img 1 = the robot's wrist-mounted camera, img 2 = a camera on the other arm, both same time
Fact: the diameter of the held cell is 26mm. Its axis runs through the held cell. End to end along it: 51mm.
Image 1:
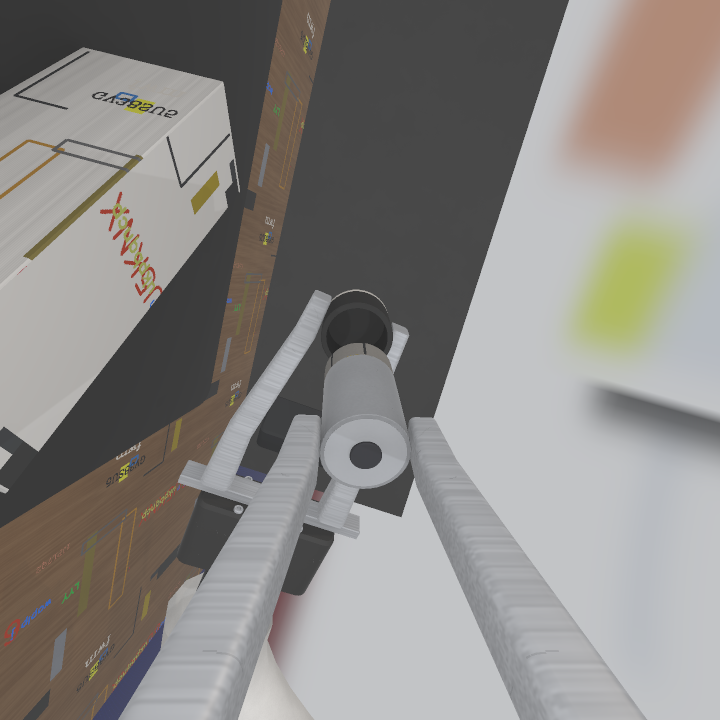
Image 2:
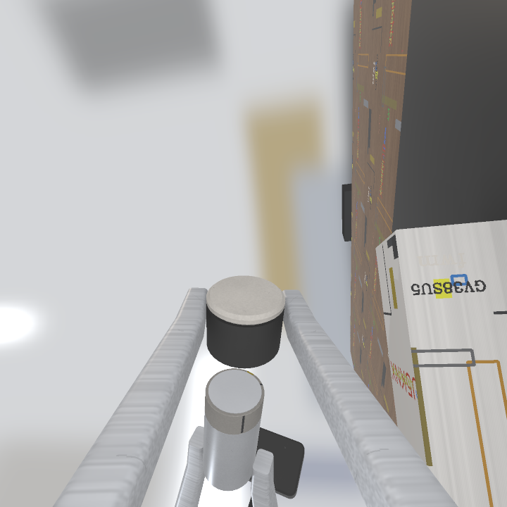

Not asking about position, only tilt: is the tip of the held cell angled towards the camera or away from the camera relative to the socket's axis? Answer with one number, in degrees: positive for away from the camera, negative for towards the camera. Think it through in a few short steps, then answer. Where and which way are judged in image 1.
Tip at (358, 373)
50 mm back along its center line: (365, 453)
If it were straight, that would be at (362, 448)
The difference has a component of 5.8 px away from the camera
At about 2.98 px/mm, that's 5.8 / 2.98 = 1.9 mm
Its rear end leans asin(1.9 / 50) = 2° that way, so its tip points towards the camera
Answer: -2
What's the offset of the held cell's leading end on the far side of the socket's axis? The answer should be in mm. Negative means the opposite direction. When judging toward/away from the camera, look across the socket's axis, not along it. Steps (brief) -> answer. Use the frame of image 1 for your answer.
Image 1: tip at (358, 373), socket at (357, 337)
Image 2: tip at (235, 389), socket at (243, 341)
Let g be the gap along the axis, d the offset away from image 1's camera, and s the offset to the right in image 1
s ≈ -0.2 mm
In image 1 it looks 13.7 mm out along the axis: 0.34 g + 0.94 d = 13.7
In image 2 it looks 20.6 mm out along the axis: 0.75 g + 0.61 d - 0.26 s = 20.6
Solving: g = 22.0 mm, d = 6.6 mm
Answer: 6.6
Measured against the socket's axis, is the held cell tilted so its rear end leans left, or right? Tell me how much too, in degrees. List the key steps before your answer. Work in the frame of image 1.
Tip at (358, 373)
50 mm back along its center line: (365, 453)
If it were straight, that would be at (362, 448)
The difference has a component of 2.7 px right
At about 3.57 px/mm, that's 2.7 / 3.57 = 0.8 mm
Its rear end leans asin(0.8 / 50) = 1° that way, so its tip points left
Answer: right, 1 degree
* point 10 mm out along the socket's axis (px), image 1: (357, 346)
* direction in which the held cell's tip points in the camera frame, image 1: [-0.04, -0.43, 0.90]
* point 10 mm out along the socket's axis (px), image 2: (242, 358)
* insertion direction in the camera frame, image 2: [0.06, -0.91, -0.42]
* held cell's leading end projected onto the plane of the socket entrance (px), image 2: (237, 350)
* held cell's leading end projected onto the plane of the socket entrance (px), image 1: (357, 351)
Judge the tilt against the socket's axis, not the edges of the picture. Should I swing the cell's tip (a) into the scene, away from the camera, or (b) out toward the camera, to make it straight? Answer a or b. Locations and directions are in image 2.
b
